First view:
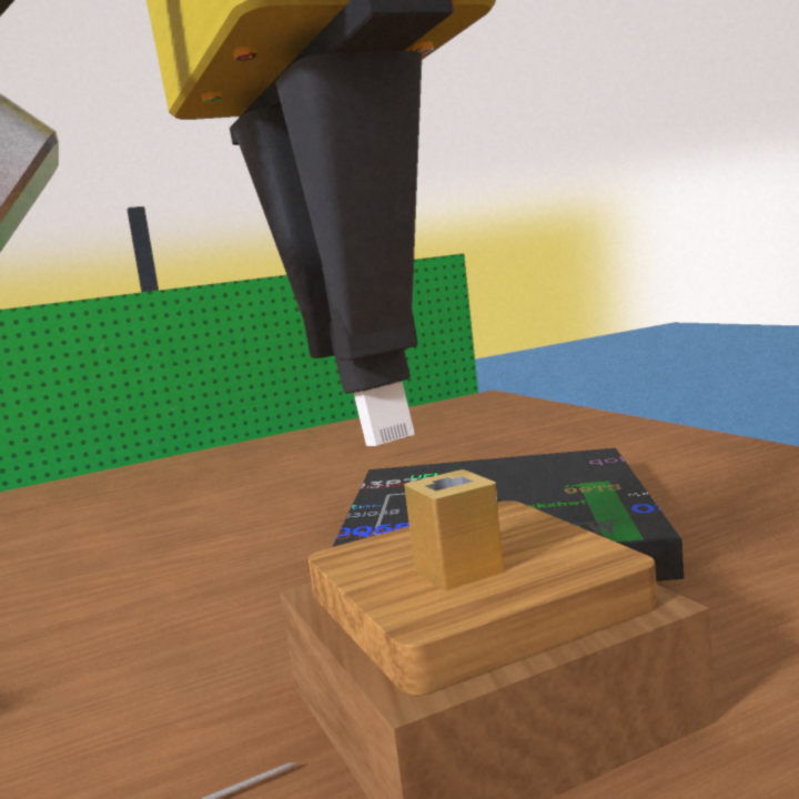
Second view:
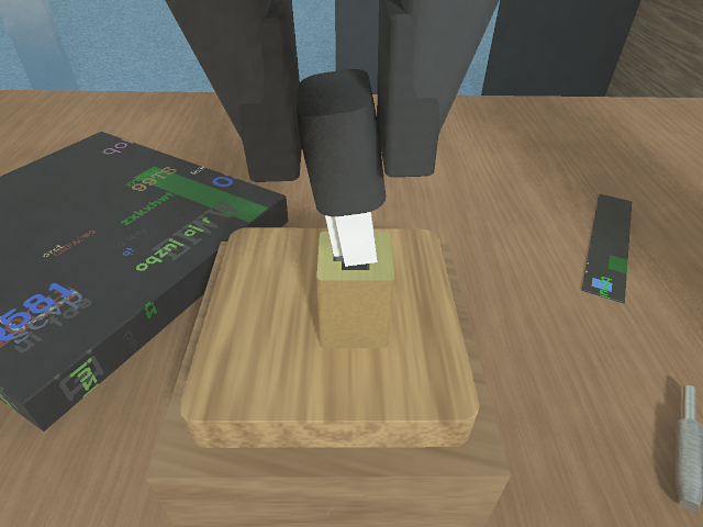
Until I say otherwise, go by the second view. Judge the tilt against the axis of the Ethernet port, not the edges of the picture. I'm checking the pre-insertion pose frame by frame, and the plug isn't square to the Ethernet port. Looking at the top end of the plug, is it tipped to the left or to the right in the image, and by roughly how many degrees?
To the left, about 9°

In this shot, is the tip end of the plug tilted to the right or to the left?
It's tilted to the right.

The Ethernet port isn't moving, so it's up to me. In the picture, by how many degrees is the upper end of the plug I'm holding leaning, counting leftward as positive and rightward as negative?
9°

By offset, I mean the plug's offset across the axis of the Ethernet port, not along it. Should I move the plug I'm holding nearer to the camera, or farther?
I should move it farther.

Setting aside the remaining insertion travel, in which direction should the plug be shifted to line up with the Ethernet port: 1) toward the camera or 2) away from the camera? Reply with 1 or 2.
2

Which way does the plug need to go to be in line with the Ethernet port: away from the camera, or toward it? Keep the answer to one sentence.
It needs to go away from the camera.

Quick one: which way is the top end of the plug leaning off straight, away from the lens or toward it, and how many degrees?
Toward the lens, 4°

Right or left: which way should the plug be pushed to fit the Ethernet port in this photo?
It should be pushed to the left.

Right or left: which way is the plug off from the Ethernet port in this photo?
It's off to the right.

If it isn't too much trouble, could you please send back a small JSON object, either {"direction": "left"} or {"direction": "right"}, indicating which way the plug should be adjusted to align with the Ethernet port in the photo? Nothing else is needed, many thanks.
{"direction": "left"}
